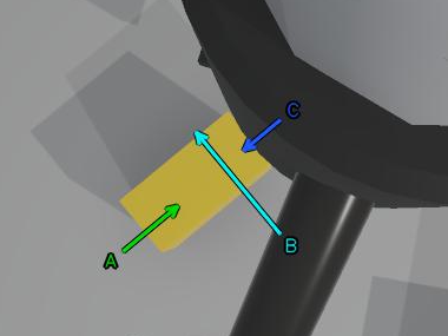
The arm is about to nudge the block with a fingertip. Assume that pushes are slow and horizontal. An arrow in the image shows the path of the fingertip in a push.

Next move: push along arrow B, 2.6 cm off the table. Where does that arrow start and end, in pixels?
From (279, 233) to (196, 133)

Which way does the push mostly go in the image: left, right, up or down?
up

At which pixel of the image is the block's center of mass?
(200, 183)

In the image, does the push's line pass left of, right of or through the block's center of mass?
Right of it

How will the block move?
It slides, and turns counterclockwise by about 60° (seen from above).
